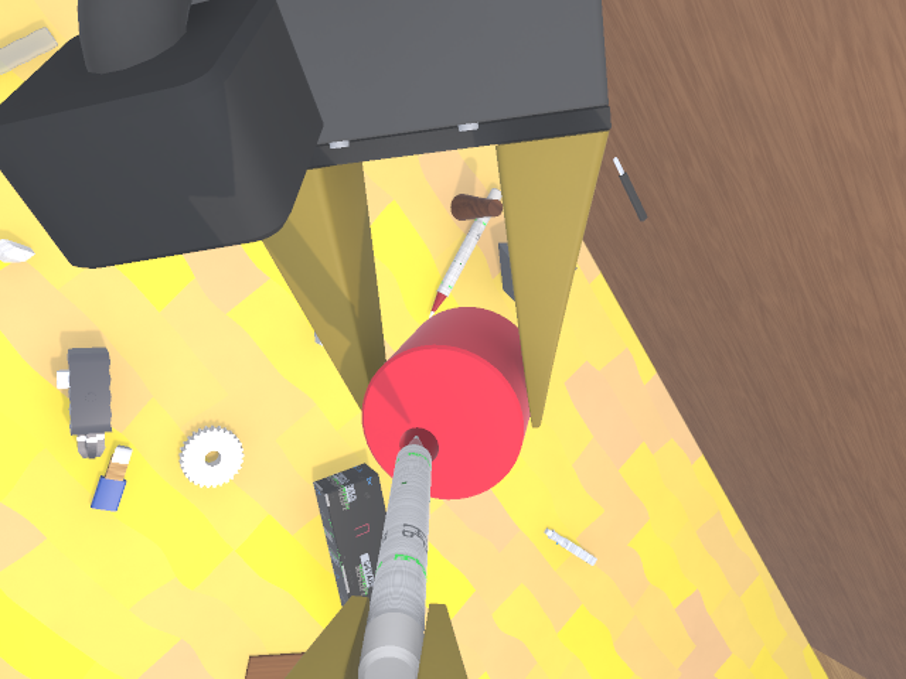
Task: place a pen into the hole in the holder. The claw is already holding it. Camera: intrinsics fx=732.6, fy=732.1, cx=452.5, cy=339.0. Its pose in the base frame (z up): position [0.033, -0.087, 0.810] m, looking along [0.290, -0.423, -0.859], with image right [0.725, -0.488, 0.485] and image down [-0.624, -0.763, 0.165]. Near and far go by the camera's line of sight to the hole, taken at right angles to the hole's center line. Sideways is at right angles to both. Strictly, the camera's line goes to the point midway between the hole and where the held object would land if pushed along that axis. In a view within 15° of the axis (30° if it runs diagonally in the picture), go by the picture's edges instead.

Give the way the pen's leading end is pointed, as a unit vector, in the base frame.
[0.39, -0.26, -0.88]
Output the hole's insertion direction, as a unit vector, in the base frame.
[0.59, -0.29, -0.76]
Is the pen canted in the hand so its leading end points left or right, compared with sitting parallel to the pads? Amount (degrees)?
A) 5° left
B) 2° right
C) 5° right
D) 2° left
A
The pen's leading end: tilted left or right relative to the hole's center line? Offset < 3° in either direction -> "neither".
left
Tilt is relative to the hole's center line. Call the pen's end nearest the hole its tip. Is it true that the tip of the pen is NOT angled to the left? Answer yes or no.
no
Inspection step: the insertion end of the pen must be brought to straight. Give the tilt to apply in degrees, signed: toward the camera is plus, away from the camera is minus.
10°
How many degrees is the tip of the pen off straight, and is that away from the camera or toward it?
10°, away from the camera
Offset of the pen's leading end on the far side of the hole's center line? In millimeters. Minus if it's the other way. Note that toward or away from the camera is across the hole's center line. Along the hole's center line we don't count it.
-3.6
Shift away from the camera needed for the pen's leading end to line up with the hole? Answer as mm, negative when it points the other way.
3.6
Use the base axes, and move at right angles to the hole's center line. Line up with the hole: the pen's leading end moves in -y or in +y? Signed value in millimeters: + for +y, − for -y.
-3.4
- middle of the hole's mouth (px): (419, 446)
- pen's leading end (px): (416, 437)
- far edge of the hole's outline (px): (409, 461)
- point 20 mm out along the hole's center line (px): (399, 478)
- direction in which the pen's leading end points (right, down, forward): [-0.01, -0.19, 0.98]
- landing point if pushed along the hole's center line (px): (419, 433)
